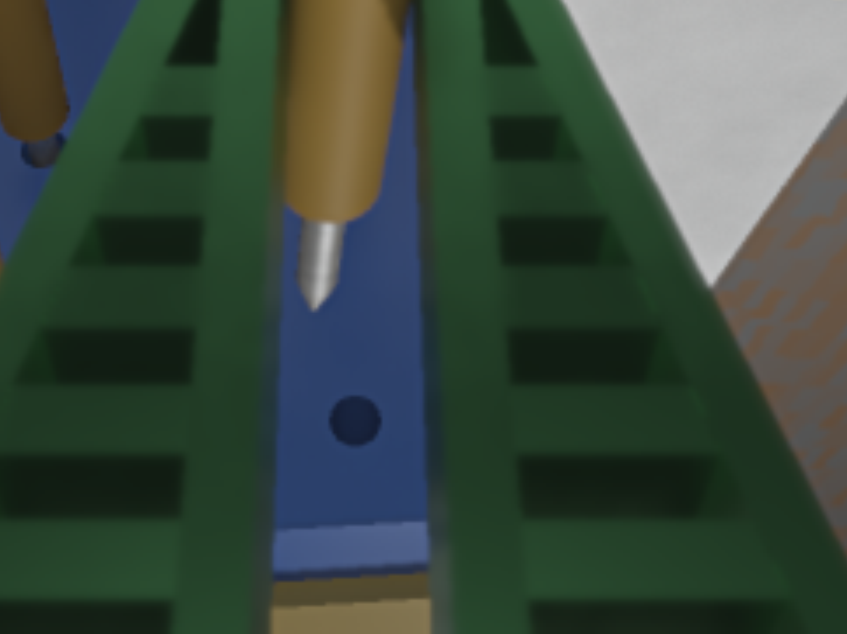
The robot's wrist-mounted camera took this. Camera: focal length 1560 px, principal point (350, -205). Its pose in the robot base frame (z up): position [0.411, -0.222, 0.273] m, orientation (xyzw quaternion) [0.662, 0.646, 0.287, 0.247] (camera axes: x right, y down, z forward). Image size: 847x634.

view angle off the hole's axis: 24 degrees
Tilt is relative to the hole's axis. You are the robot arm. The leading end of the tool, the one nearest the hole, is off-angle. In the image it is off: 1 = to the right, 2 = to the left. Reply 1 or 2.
2
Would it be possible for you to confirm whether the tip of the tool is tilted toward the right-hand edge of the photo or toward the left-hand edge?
It is tilted toward the left-hand edge.
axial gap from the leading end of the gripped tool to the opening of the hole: 32.7 mm
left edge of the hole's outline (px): (329, 421)
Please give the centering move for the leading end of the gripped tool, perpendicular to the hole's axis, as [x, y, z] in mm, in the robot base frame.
[0.0, 3.5, -5.7]
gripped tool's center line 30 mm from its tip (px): (341, 66)
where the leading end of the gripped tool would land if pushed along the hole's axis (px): (319, 486)
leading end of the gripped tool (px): (313, 307)
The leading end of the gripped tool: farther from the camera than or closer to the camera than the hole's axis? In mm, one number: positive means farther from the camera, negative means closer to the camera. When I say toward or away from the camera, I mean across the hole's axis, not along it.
-5.9
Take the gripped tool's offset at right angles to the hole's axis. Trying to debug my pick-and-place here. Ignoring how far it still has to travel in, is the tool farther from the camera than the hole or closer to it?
Closer
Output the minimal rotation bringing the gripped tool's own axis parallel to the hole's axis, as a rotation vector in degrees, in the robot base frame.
[0, 0, 4]
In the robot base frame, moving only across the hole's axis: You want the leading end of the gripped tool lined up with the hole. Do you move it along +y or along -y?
+y
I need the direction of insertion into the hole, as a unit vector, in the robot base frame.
[1.00, 0.00, 0.00]
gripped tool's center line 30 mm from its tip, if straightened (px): (304, 67)
